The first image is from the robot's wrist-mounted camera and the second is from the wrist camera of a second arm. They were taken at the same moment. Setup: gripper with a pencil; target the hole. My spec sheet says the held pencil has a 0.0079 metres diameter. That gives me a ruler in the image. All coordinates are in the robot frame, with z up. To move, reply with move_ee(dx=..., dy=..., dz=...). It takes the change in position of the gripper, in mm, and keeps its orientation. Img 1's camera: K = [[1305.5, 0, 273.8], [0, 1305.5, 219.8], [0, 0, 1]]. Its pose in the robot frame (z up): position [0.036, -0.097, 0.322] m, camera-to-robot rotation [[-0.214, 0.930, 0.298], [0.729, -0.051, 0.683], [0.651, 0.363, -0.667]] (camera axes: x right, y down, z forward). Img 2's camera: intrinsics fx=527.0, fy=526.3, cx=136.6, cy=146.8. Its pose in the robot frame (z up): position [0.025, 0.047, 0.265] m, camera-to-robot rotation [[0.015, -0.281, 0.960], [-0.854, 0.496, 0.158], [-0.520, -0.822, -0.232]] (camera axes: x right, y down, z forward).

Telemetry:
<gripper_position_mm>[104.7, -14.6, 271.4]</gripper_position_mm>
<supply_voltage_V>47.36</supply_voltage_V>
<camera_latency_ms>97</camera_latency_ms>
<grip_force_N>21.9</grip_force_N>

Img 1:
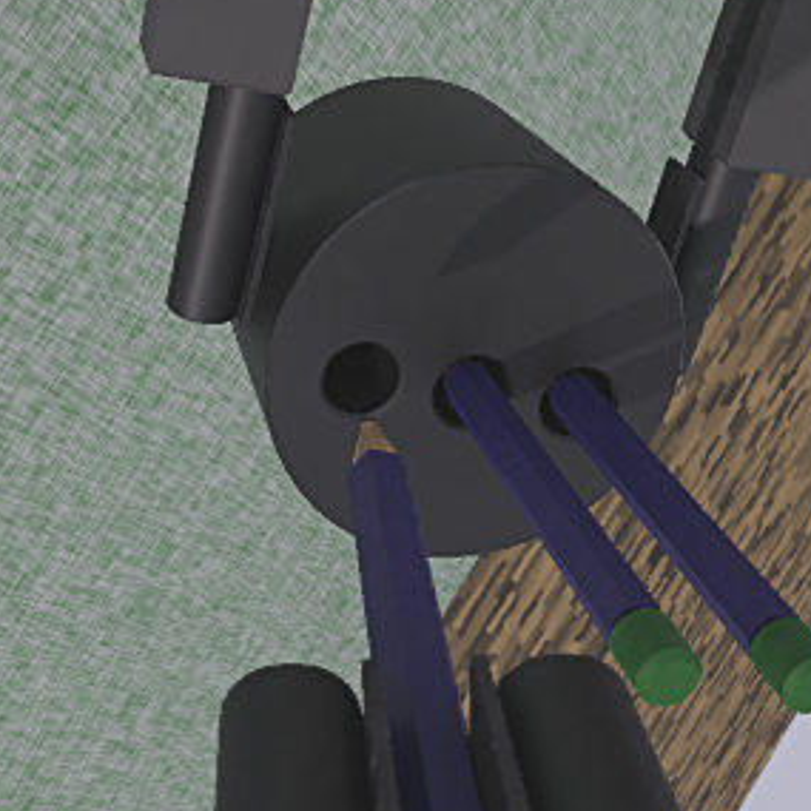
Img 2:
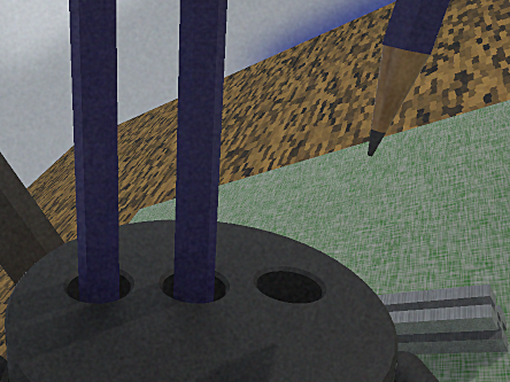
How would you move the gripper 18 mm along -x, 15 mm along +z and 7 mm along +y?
move_ee(dx=-18.0, dy=7.0, dz=15.0)
